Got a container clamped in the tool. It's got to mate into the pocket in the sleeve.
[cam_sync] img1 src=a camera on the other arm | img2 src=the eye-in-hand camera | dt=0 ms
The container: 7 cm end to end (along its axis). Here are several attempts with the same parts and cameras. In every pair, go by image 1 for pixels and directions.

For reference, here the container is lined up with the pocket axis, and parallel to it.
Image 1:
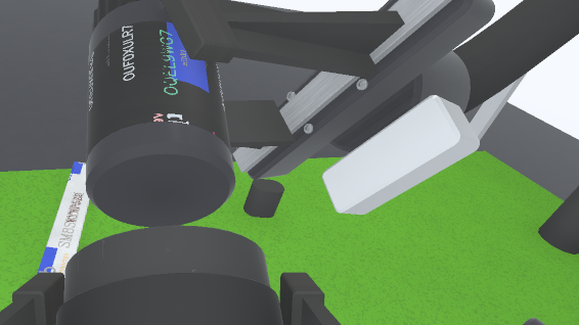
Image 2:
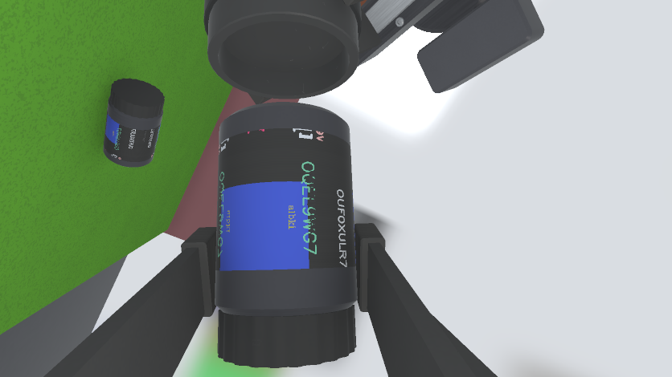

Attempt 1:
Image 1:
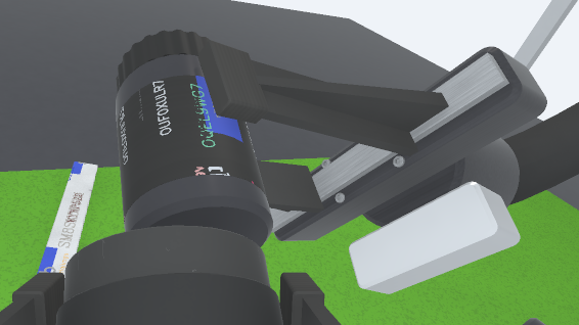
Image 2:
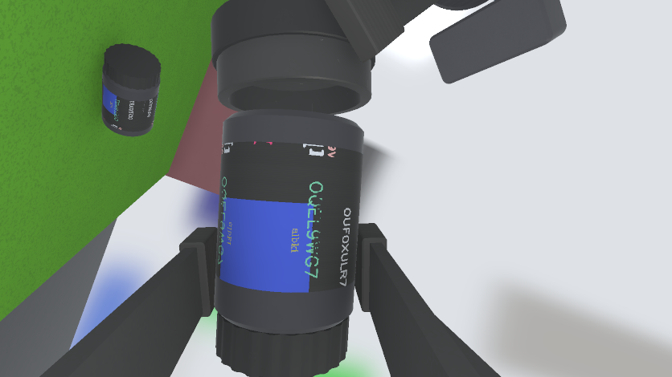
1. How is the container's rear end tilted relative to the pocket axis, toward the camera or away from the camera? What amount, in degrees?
away, 3°

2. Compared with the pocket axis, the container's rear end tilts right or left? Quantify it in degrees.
left, 3°
